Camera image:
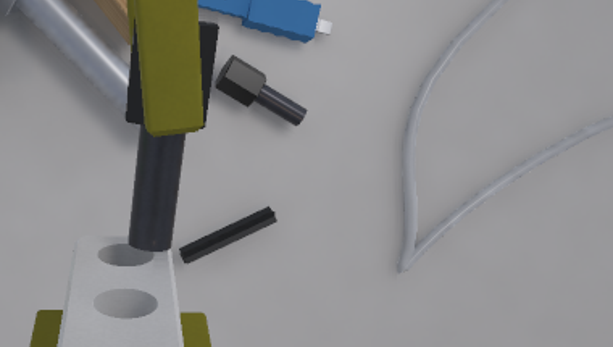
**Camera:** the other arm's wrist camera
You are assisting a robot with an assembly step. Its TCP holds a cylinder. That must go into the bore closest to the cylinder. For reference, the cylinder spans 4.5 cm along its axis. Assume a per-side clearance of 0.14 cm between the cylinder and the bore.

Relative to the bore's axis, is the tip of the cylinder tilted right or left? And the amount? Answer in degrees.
left, 4.5°

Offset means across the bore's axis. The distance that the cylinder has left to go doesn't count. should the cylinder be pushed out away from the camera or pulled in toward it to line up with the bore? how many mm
pulled in toward the camera, 2.0 mm

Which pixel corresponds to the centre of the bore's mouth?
(125,254)

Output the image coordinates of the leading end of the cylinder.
(149,244)

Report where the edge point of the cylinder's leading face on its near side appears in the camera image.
(149,251)

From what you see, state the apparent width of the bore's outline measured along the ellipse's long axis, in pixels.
57 px

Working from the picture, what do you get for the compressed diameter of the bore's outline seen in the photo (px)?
23 px

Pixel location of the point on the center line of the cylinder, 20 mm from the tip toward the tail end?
(160,151)

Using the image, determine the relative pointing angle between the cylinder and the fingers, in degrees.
12.3°

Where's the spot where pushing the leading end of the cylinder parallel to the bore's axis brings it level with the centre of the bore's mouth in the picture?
(149,251)
